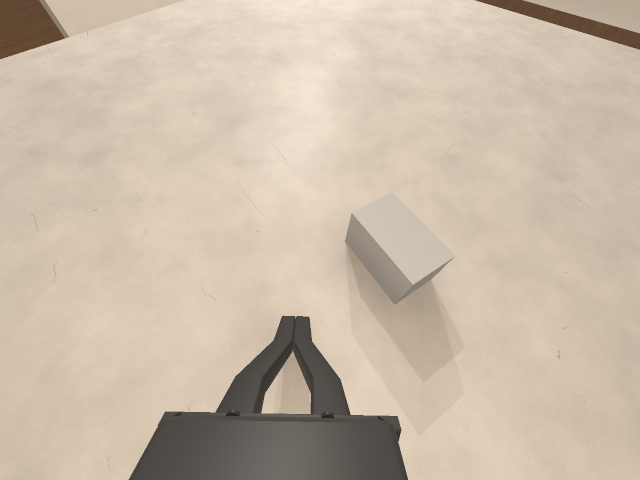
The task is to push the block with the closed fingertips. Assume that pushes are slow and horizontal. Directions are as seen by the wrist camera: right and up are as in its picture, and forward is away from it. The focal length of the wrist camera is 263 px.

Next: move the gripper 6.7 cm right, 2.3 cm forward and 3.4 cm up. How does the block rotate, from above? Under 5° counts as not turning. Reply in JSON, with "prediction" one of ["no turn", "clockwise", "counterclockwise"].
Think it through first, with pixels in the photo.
The push goes from (295, 321) to (392, 264).
In the photo, it goes mostly right.
The center of mass is at (393, 247). Projected to the push's height, it's at (390, 252).
The push's line passes below the center of mass.
Pushing right, below the center of mass, turns it counterclockwise.
Answer: {"prediction": "counterclockwise"}

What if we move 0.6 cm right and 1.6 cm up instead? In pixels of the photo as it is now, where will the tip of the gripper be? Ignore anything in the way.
(305, 296)

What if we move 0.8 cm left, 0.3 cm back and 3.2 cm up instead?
(281, 271)
